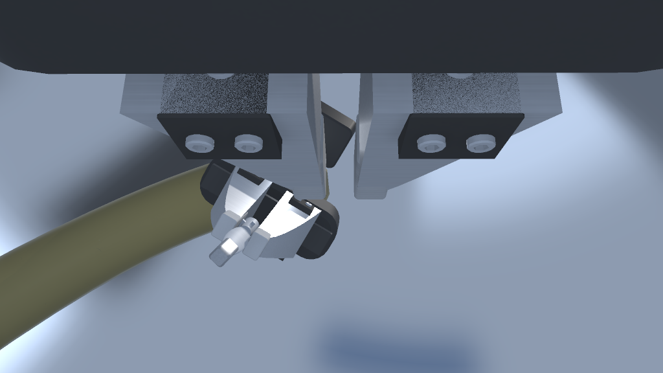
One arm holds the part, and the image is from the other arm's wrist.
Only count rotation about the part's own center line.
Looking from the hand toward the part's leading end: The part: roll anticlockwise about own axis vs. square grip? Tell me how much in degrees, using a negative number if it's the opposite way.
+14

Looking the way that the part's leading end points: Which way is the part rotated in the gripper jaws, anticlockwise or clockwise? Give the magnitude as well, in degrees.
anticlockwise, 14°
